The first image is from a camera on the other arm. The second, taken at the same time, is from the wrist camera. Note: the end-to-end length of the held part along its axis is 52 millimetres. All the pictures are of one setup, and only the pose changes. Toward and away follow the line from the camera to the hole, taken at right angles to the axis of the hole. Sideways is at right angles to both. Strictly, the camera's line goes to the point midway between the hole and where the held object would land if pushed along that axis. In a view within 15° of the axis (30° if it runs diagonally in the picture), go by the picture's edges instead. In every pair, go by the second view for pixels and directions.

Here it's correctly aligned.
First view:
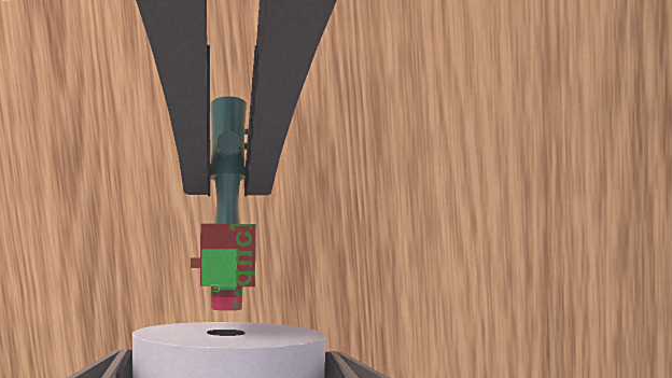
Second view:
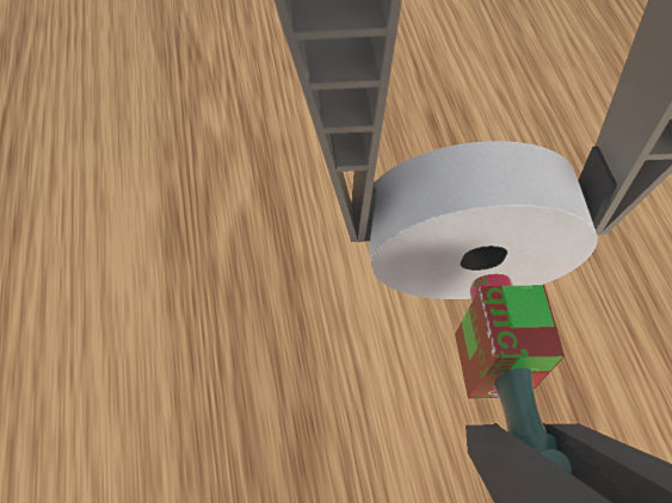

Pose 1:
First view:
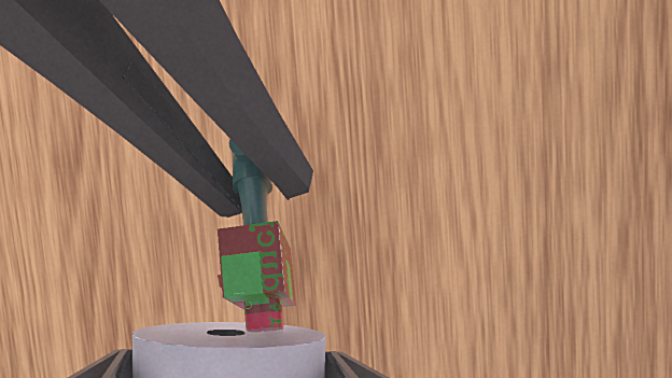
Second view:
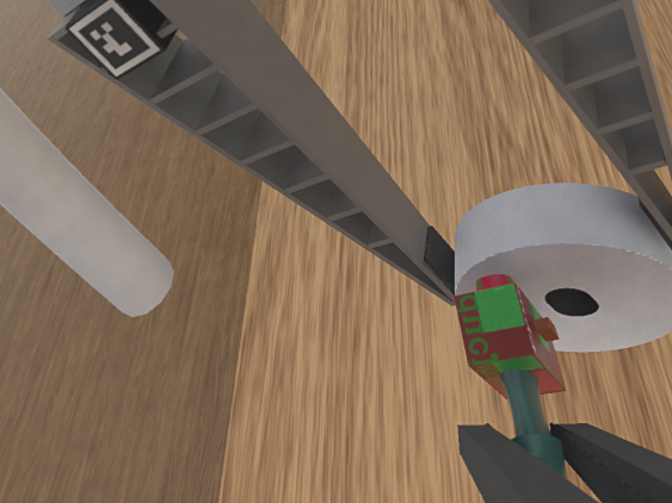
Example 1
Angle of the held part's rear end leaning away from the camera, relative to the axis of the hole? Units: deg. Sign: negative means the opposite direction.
9
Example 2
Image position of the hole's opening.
(571, 302)
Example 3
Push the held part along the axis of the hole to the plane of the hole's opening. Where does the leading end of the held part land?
(495, 271)

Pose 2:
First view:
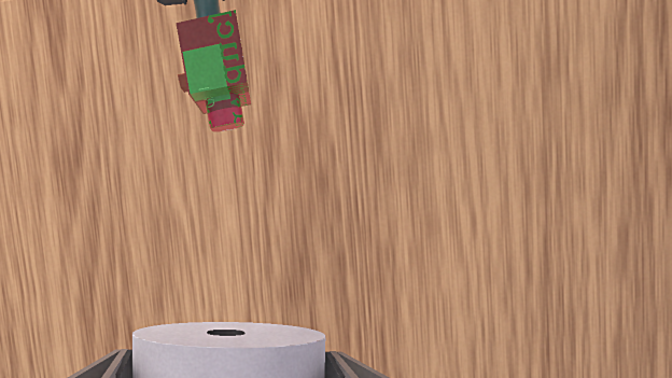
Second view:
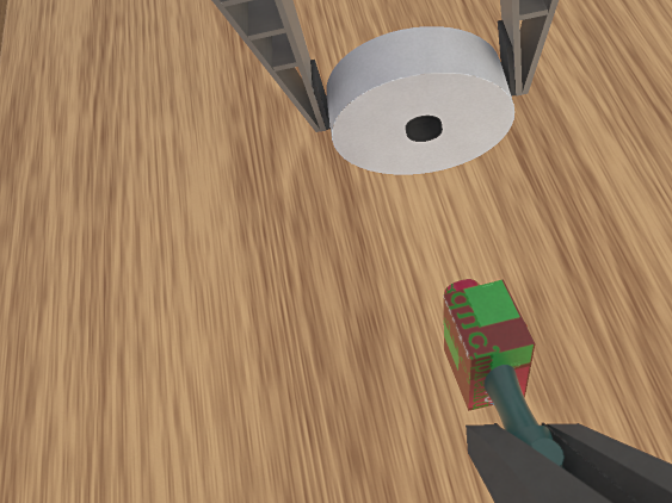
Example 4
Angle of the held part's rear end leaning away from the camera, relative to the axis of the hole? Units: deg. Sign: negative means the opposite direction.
-4
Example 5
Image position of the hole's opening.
(423, 128)
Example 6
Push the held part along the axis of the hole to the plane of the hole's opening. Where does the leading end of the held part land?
(422, 114)

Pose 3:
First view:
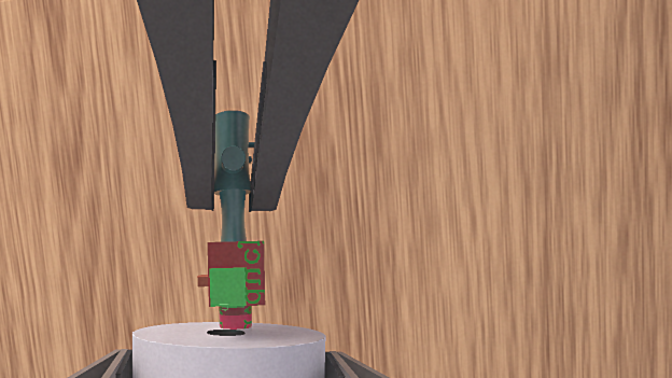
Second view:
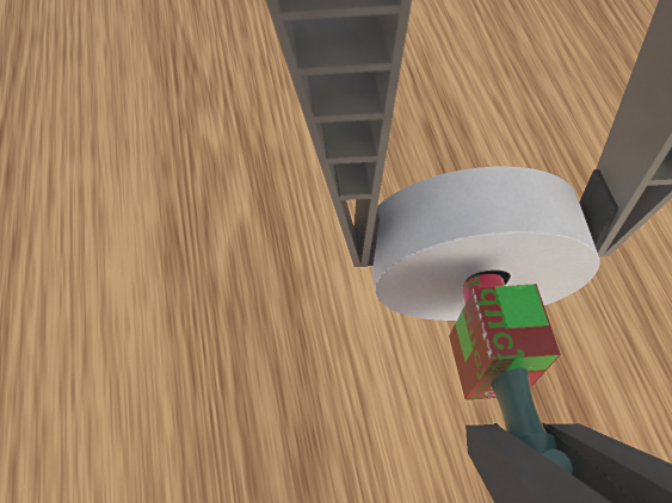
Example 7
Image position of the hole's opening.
(486, 282)
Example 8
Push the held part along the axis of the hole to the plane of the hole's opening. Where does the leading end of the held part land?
(479, 275)

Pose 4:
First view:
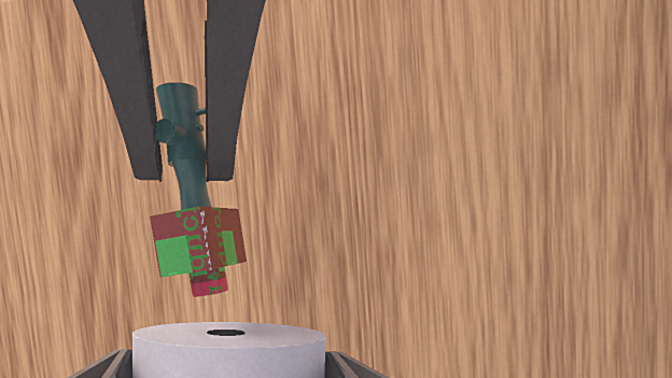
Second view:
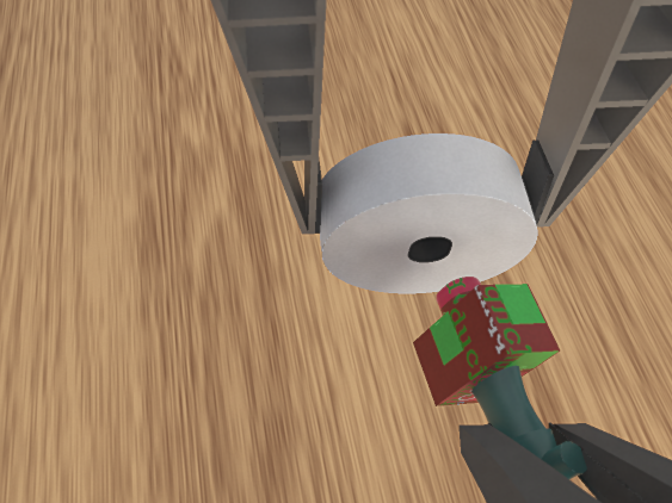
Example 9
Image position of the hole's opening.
(429, 249)
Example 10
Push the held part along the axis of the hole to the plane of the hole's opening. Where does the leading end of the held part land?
(447, 248)
